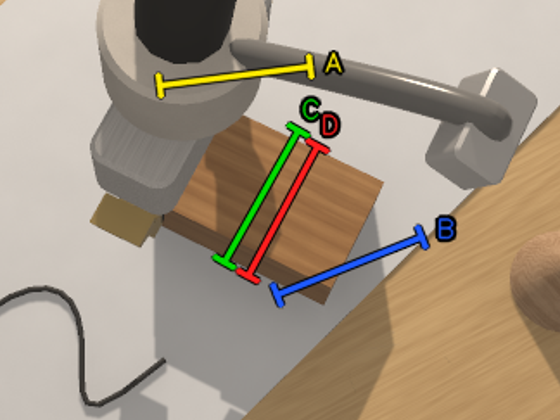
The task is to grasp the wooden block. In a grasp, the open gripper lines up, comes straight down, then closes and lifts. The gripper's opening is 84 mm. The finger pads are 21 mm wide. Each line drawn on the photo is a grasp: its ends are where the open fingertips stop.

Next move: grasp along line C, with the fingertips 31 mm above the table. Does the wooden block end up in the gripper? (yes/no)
yes
